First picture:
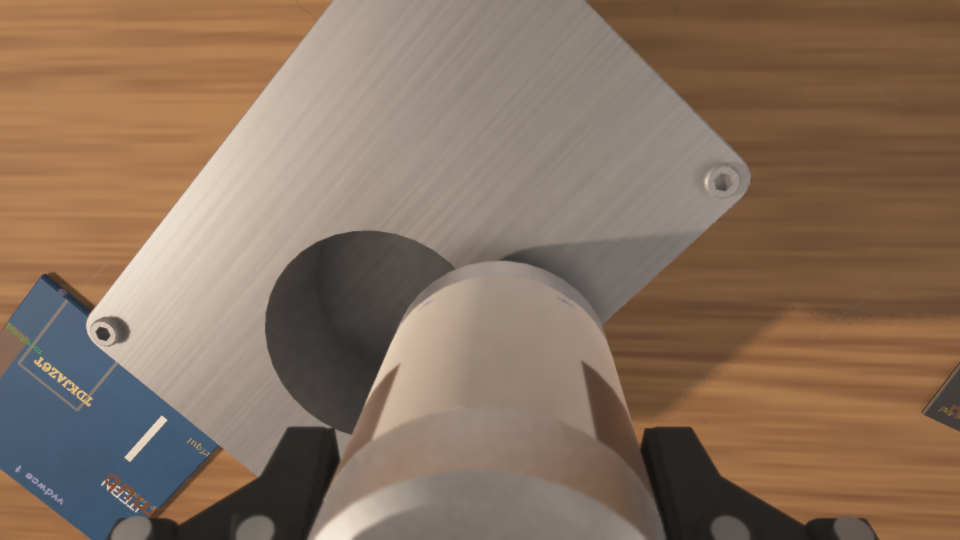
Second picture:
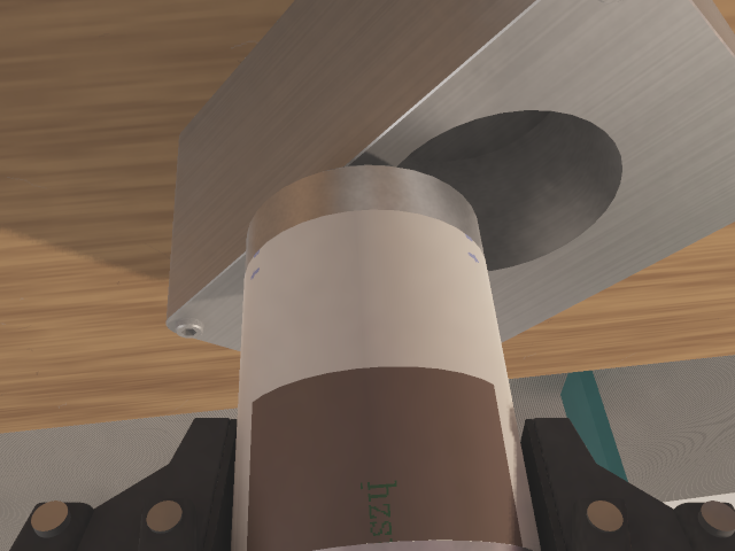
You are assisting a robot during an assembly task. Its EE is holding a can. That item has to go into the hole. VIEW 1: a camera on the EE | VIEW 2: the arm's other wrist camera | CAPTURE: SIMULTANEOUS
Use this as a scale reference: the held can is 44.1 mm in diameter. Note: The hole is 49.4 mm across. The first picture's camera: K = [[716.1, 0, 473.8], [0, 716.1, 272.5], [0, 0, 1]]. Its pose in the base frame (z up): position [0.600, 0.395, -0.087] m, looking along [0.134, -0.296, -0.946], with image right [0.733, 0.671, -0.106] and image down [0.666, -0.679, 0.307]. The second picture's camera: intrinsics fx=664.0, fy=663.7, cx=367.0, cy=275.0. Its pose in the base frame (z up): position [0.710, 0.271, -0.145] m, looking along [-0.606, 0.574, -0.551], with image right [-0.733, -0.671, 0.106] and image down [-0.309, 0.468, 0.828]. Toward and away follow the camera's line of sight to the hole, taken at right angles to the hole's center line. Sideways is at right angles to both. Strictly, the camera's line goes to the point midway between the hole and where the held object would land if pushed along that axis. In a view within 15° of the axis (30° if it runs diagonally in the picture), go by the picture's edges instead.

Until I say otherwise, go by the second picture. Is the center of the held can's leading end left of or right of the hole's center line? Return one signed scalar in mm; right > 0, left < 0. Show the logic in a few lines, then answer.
Leading end at (362, 236), hole at (497, 203)
Gap along the axis ≈ 5.8 mm
Pushed straight in, it lands at (359, 213)
Its miss has a component of 136.5 px left
Scale that way ≈ 5.04 px/mm
Offset = 136.5 / 5.04 = 27.1 mm
So: -27.1
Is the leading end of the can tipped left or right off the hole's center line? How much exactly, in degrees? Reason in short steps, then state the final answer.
Leading end at (362, 236)
50 mm back along its center line: (381, 500)
If it were straight, that would be at (396, 498)
The difference has a component of 15.1 px left
At about 6.53 px/mm, that's 15.1 / 6.53 = 2.3 mm
Its tail end leans asin(2.3 / 50) = 3° that way, so its leading end points right
So: Right, 3°
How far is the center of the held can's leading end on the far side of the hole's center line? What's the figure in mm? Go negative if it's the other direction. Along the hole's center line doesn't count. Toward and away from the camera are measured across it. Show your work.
The second picture: leading end at (362, 236), hole at (497, 203)
The first picture: leading end at (500, 360), hole at (374, 340)
Let g be the gap along the axis, d the offset away from the second picture's camera, and s the offset to the right in the second picture
s ≈ -27.1 mm
In the second picture it looks -1.2 mm out along the axis: 0.8 g + 0.6 d + 0.08 s = -1.2
In the first picture it looks -9.4 mm out along the axis: 0.46 g - 0.66 d + 0.6 s = -9.4
Solving: g = 5.9 mm, d = -6.3 mm
So: -6.3
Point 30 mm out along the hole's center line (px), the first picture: (334, 407)
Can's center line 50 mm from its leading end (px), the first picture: (491, 510)
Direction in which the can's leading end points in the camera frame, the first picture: [0.06, -0.30, 0.95]
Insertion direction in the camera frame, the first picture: [0.11, -0.31, 0.95]
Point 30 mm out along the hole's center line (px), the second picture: (533, 334)
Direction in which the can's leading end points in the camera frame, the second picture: [-0.06, -0.83, 0.55]
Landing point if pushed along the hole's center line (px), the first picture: (502, 348)
